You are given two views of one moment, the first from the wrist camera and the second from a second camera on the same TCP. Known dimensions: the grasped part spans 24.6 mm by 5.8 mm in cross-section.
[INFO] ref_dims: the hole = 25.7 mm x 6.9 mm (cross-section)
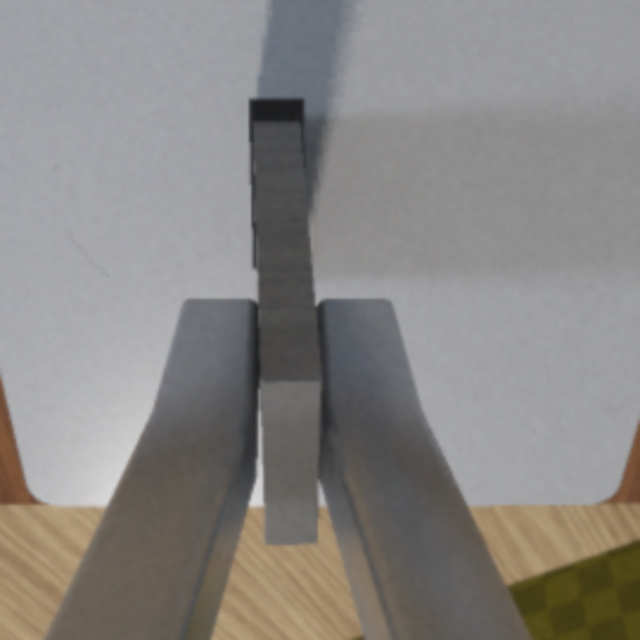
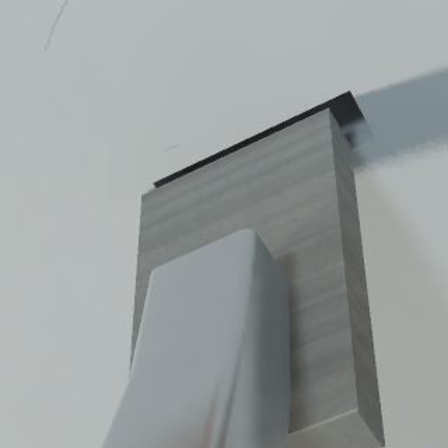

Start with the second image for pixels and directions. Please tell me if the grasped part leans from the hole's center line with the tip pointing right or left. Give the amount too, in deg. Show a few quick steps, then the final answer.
Tip at (244, 170)
10 mm back along its center line: (245, 223)
If it were straight, that would be at (244, 220)
The difference has a component of 1.5 px right
At about 9.0 px/mm, that's 1.5 / 9.0 = 0.2 mm
Its rear end leans asin(0.2 / 10) = 1° that way, so its tip points left
Answer: 1 deg left
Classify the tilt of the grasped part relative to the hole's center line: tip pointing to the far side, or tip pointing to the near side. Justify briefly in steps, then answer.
If it were straight, the grasped part would be seen about 33° from end-on
It's seen about 35° from end-on
Its rear end leans 35 - 33 = 2° to the far side, so its tip points to the near side
Answer: near side
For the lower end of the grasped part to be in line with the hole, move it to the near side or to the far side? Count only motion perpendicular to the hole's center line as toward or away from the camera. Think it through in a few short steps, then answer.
The second image: tip at (244, 170), hole at (262, 160)
The first image: tip at (277, 205), hole at (277, 189)
Let g be the gap along the axis, d the offset away from the second image's camera, and s the offset to the right in the second image
s ≈ -2.1 mm
In the second image it looks 1.0 mm out along the axis: 0.54 g + 0.84 d + 0.01 s = 1.0
In the first image it looks 0.0 mm across the axis (right is positive): 0.88 d + 0.47 s = 0.0
Solving: g = 0.1 mm, d = 1.1 mm
Answer: near side
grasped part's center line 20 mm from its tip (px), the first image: (282, 301)
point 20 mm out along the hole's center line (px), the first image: (276, 284)
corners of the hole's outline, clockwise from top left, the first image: (248, 98), (304, 98), (303, 269), (252, 269)
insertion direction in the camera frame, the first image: [-0.01, -0.72, 0.70]
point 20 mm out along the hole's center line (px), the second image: (263, 266)
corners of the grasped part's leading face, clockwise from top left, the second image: (141, 194), (328, 106), (350, 145), (167, 228)
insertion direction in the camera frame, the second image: [-0.01, -0.72, 0.70]
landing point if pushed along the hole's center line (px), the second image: (244, 168)
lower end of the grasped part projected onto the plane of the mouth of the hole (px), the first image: (277, 204)
